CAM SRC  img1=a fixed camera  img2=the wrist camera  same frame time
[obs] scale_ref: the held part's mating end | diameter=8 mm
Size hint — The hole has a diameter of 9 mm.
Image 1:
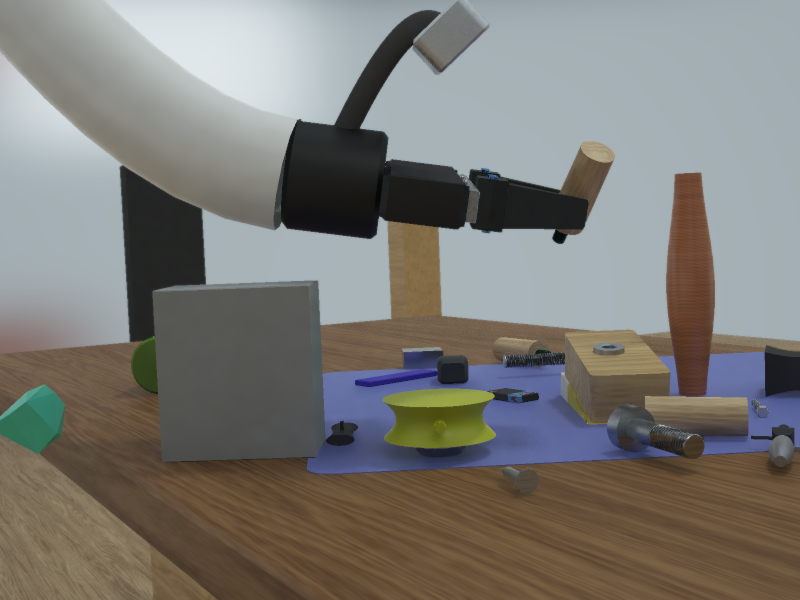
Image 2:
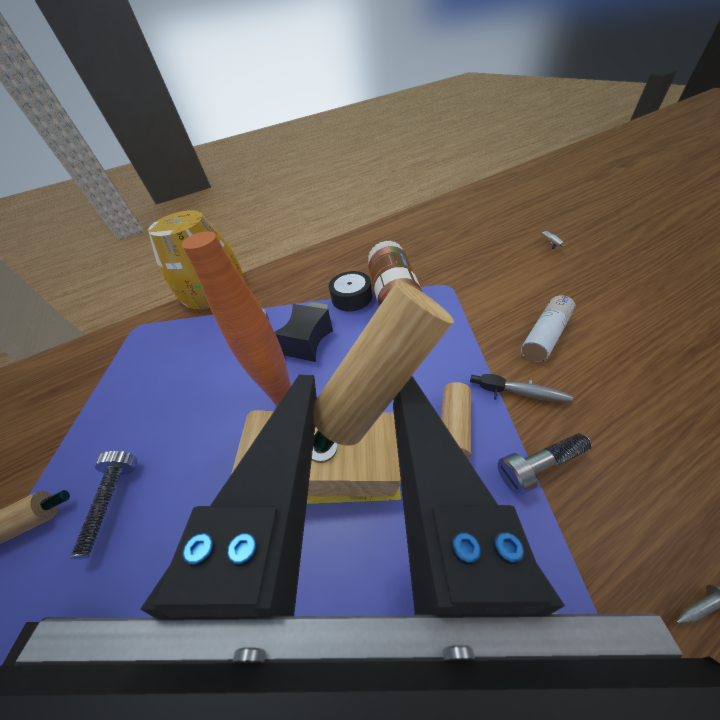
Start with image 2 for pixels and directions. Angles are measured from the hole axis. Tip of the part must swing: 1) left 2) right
2

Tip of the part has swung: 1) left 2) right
1

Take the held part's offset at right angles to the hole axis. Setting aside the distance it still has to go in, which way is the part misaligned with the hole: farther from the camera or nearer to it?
Nearer

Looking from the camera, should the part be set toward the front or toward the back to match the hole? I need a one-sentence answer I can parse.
It should be set toward the back.

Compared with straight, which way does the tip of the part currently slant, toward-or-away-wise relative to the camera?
Toward the camera

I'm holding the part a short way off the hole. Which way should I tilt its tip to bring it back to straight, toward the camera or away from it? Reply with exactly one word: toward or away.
away

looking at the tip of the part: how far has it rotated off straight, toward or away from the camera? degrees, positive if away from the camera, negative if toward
-12°
